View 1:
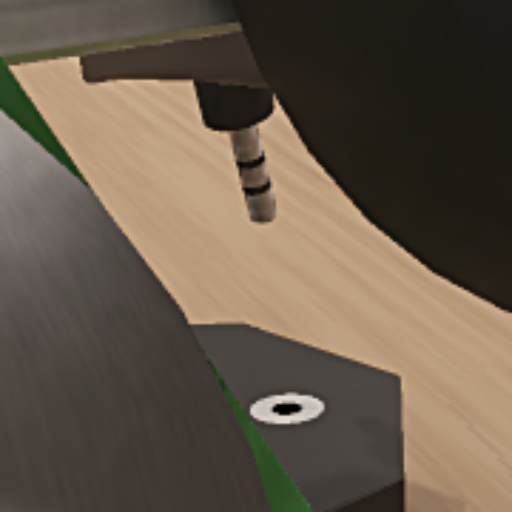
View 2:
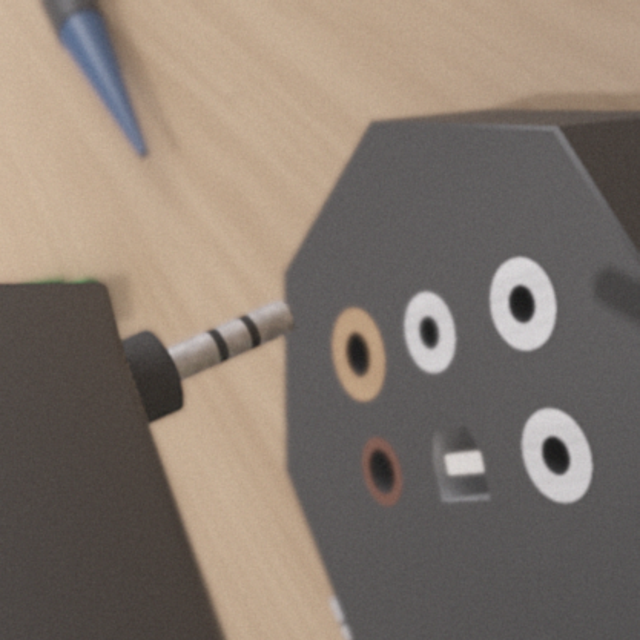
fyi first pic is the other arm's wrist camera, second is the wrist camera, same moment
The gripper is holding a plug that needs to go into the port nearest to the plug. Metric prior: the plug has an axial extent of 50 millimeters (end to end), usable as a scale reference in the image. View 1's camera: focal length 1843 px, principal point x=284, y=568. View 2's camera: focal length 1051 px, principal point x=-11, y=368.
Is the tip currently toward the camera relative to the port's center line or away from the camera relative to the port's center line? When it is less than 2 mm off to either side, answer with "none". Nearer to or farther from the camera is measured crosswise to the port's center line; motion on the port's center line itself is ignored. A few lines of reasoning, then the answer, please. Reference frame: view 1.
View 1: tip at x=264, y=218, port at x=286, y=409
View 2: tip at x=288, y=314, port at x=522, y=304
Let g be the gap along the axis, d the offset away from view 1's camera, and s the offset to the right in view 1
s ≈ -1.3 mm
In view 1 it looks 22.9 mm out along the axis: 0.92 g + 0.39 d = 22.9
In view 2 it looks -2.1 mm across the axis (down is positive): -0.84 d - 0.54 s = -2.1
Solving: g = 23.5 mm, d = 3.3 mm
Final answer: Away
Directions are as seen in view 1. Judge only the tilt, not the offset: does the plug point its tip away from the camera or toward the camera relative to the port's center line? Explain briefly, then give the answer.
If it were straight, the plug would be seen about 73° from end-on
It's seen about 61° from end-on
Its rear end leans 73 - 61 = 12° toward the camera, so its tip points away from the camera
Final answer: Away
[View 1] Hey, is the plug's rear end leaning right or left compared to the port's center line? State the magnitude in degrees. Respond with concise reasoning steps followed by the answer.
Tip at x=264, y=218
10 mm back along its center line: x=246, y=144
If it were straight, that would be at x=259, y=135
The difference has a component of 13.3 px left
At about 8.54 px/mm, that's 13.3 / 8.54 = 1.6 mm
Its rear end leans asin(1.6 / 10) = 9° that way, so its tip points right
Final answer: Left, 9°
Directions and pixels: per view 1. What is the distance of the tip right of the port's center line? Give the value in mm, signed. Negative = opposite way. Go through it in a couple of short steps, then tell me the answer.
Tip at x=264, y=218, port at x=286, y=409
Gap along the axis ≈ 23.4 mm
Pushed straight in, it lands at x=275, y=399
Its miss has a component of 10.5 px left
Scale that way ≈ 7.99 px/mm
Offset = 10.5 / 7.99 = 1.3 mm
Final answer: -1.3
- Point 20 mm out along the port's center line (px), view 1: x=277, y=254
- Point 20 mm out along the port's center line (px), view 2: x=338, y=329
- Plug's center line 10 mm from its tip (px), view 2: x=198, y=354
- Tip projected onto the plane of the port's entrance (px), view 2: x=499, y=286
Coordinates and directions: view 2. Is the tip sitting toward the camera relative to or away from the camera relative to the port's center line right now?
Away
